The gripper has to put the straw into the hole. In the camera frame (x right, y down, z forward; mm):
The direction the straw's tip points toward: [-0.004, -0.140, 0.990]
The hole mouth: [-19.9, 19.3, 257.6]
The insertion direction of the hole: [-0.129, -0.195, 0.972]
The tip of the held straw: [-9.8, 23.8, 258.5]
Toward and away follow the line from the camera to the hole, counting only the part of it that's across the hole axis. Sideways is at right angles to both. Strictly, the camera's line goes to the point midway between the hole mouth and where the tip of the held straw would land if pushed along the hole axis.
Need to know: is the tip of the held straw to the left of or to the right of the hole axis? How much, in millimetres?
8.7 mm right

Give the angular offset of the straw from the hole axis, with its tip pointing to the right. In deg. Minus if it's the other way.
6

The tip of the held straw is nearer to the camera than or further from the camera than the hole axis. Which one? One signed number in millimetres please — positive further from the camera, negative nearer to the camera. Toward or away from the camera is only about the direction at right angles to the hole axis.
6.9

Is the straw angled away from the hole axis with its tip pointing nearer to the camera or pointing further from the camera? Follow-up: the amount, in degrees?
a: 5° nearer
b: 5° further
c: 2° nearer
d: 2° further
b
